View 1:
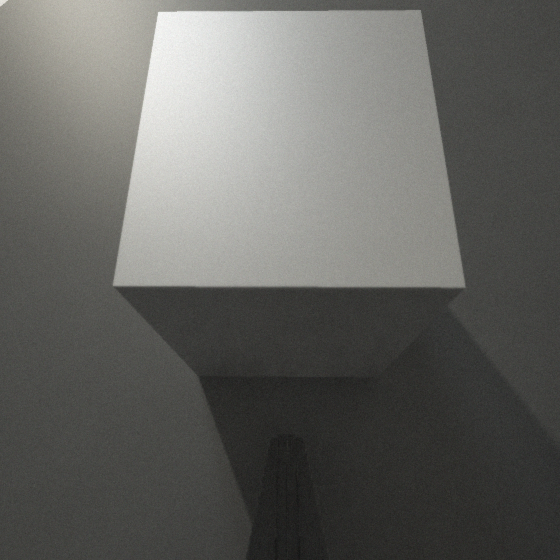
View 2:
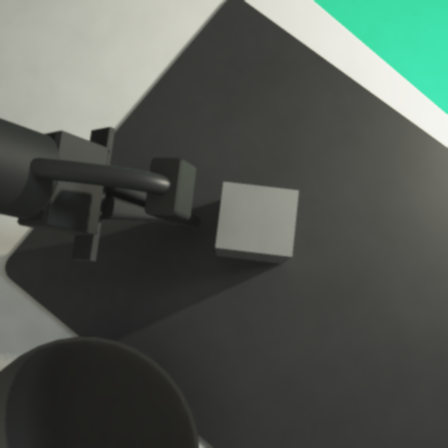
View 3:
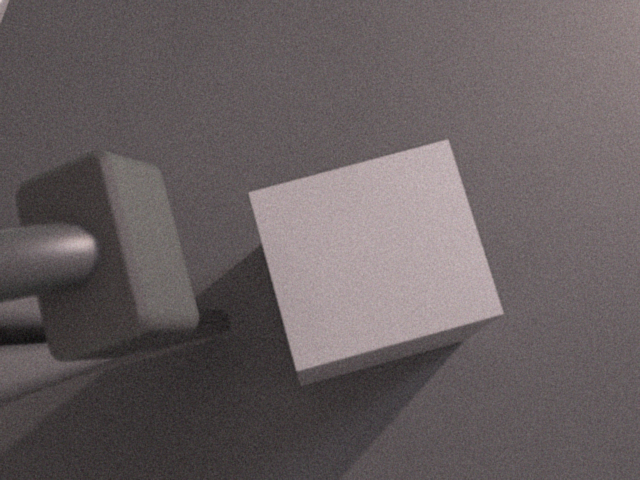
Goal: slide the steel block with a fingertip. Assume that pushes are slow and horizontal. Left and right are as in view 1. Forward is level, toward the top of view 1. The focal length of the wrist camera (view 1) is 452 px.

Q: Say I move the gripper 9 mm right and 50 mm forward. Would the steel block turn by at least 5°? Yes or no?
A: Yes

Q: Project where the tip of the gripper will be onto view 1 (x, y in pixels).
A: [315, 289]

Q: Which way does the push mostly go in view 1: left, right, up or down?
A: up

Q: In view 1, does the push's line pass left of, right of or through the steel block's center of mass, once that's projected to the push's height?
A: Right of it

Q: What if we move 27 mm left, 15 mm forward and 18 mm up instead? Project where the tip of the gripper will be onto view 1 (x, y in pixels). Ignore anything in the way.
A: [177, 393]

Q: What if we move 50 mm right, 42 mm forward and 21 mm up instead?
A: [478, 286]

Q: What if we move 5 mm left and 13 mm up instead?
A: [266, 461]
